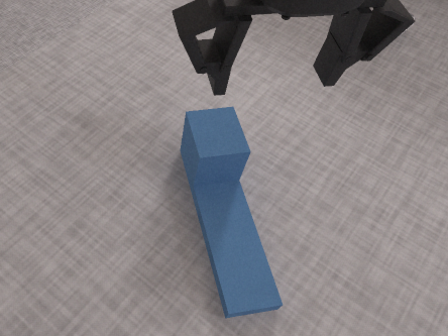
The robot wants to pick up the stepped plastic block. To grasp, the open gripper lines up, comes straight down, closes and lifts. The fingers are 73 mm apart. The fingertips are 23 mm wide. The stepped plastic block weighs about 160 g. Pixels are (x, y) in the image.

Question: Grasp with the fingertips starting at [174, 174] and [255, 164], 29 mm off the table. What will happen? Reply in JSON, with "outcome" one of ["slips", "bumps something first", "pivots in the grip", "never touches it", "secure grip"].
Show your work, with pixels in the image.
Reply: Way in: clear.
The fingers overlap it by 22 mm from their tips.
Width at the pads: 43 mm
Once gripped, the pads press on it head-on.
Weight: about 160 g
Center of mass: [219, 182], 8 mm horizontally from the middle of where it's gripped
The pads can hold that.
Answer: {"outcome": "secure grip"}
